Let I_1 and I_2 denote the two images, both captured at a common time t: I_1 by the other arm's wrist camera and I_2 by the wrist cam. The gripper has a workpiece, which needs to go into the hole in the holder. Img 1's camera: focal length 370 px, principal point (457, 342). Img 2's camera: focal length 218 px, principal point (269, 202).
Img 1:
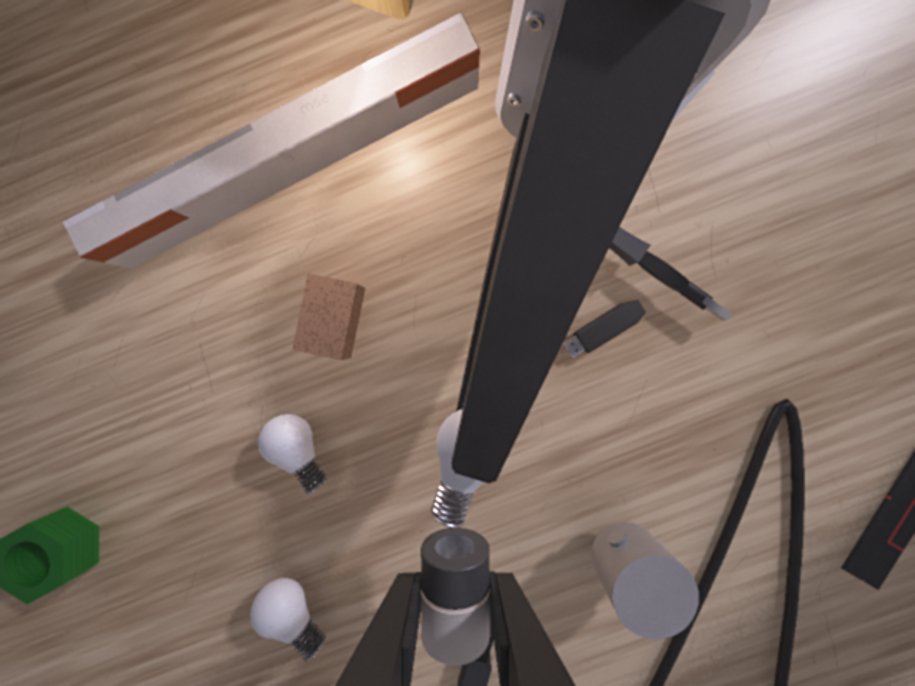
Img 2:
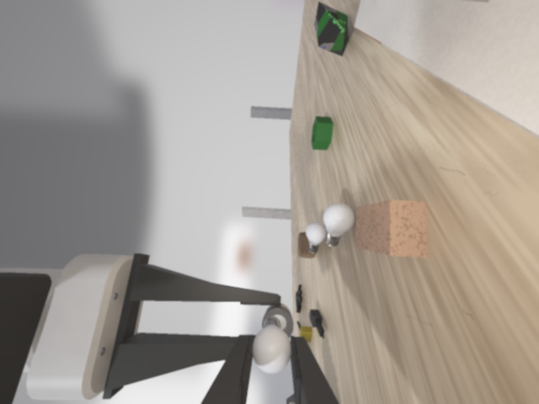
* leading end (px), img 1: (447, 517)
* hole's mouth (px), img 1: (455, 546)
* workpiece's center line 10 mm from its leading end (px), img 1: (456, 489)
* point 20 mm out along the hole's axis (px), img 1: (455, 489)
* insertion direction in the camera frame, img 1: [0.00, 1.00, 0.08]
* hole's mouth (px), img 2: (277, 324)
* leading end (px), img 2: (272, 324)
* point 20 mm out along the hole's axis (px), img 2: (277, 331)
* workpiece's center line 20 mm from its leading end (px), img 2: (271, 342)
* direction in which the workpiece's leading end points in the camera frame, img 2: [0.02, 0.02, 1.00]
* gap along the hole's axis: 12.3 mm
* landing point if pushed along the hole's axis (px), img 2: (272, 320)
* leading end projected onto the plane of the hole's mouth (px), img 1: (447, 553)

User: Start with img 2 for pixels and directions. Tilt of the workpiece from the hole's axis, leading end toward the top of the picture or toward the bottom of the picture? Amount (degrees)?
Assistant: 18° up

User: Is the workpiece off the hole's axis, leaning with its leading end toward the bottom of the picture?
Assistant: no

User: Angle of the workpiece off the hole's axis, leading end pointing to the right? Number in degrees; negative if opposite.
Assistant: -1

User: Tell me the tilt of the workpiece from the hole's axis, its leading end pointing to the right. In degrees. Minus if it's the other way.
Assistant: -1

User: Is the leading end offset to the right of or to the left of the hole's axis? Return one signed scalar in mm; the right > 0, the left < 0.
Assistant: -3.7

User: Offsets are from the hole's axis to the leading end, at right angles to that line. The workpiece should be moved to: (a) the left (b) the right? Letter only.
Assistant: b

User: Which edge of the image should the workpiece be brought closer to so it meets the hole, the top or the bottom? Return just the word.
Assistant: bottom

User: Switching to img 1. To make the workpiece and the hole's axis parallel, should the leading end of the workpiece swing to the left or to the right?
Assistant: right

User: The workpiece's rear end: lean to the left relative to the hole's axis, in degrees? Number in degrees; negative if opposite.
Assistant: -18

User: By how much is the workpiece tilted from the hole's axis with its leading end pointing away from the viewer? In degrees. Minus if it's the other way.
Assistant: -2
